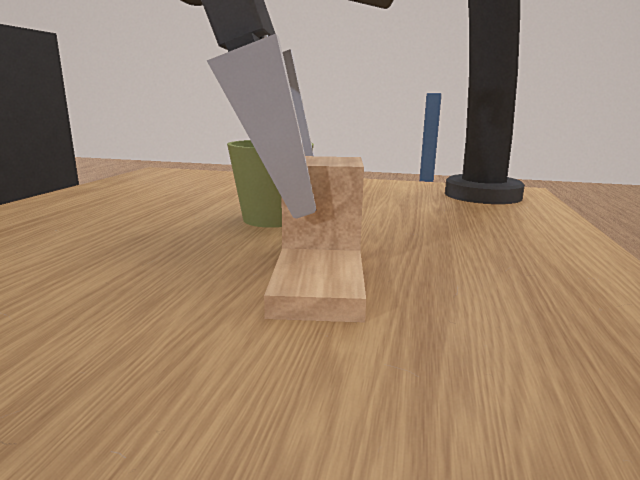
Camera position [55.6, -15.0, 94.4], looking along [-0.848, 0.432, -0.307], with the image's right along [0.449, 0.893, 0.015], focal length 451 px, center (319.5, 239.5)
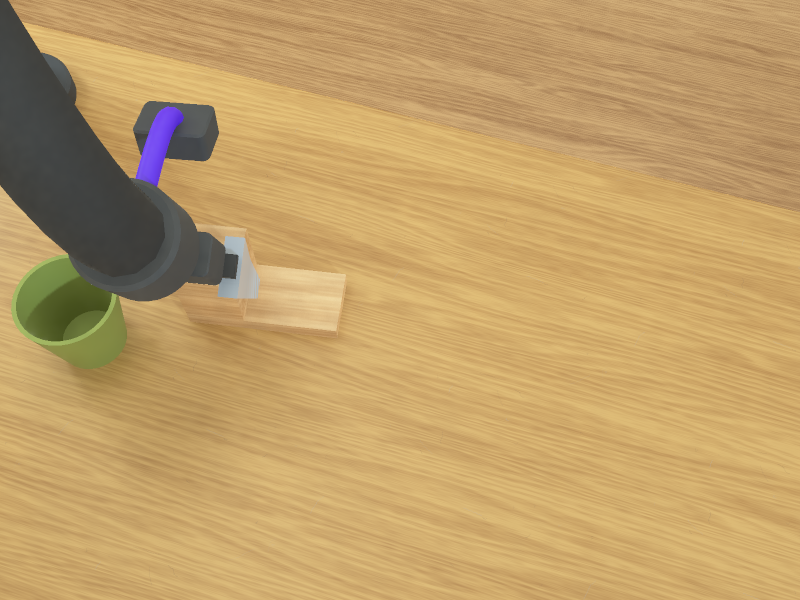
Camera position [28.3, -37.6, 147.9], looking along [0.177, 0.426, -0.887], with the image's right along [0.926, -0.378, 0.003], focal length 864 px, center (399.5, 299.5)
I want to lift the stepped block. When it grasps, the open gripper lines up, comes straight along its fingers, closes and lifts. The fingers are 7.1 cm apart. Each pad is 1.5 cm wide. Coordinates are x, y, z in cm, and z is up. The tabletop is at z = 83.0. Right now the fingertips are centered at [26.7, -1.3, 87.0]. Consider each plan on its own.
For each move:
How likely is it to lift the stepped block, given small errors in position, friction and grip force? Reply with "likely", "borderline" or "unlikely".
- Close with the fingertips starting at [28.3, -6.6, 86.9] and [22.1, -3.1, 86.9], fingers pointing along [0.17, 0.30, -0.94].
unlikely
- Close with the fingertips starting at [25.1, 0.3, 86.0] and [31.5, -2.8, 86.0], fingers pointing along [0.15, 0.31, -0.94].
borderline
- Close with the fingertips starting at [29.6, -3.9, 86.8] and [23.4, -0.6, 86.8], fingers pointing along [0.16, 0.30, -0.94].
likely
